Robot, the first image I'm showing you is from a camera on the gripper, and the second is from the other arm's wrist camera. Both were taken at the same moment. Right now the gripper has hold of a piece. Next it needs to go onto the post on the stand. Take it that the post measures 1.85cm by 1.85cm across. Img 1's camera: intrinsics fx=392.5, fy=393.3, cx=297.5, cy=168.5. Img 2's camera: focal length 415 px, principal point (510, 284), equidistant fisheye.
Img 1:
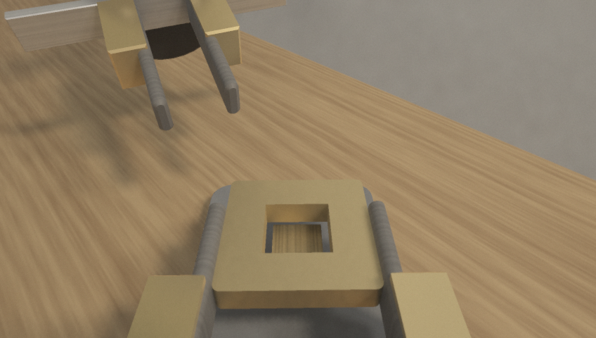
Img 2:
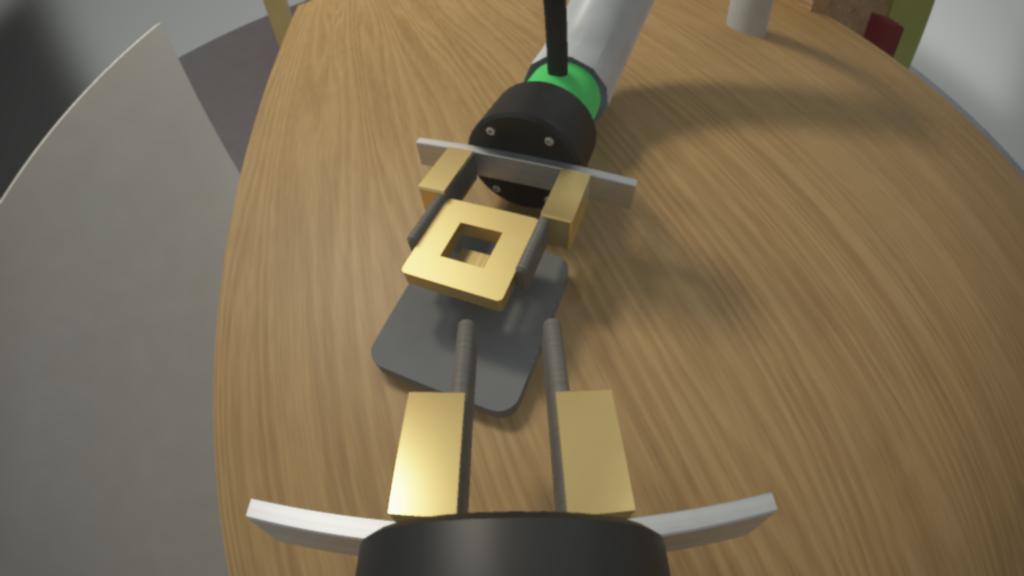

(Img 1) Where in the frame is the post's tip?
(297, 242)
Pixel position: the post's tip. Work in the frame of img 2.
(471, 266)
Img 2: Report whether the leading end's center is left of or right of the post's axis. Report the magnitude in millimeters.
Right, 2.2 mm
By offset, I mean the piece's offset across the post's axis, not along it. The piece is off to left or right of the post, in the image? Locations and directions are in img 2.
Right
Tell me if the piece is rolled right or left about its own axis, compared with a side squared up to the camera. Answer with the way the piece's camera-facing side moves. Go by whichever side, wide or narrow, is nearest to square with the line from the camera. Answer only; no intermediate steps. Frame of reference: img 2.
Left
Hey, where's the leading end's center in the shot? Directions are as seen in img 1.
(297, 244)
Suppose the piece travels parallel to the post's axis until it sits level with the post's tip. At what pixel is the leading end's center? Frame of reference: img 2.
(474, 260)
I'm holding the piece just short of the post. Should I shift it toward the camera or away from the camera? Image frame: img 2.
I should shift it toward the camera.
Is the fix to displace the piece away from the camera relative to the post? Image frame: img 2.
No
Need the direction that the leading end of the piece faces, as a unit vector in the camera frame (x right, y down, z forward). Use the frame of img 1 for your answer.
[0.01, 0.79, 0.61]
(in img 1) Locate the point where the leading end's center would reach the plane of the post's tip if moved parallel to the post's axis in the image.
(297, 250)
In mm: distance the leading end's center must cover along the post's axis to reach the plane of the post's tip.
3.2 mm
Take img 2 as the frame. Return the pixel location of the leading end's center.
(473, 256)
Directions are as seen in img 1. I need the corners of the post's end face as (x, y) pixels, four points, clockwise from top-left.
(273, 224), (320, 224), (323, 262), (271, 262)
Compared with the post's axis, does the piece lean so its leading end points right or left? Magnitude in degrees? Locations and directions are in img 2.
0 deg
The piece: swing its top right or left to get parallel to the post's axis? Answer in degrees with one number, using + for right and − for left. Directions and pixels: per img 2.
0
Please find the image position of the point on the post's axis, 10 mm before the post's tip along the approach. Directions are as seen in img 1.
(297, 223)
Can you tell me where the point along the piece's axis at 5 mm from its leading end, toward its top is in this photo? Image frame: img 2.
(472, 249)
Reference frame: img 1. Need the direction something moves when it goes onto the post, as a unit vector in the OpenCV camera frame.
[0.01, 0.79, 0.61]
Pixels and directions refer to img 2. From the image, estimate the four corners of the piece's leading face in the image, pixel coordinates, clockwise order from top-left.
(451, 210), (539, 231), (502, 312), (405, 282)
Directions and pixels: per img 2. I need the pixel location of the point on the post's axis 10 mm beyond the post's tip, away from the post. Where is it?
(468, 253)
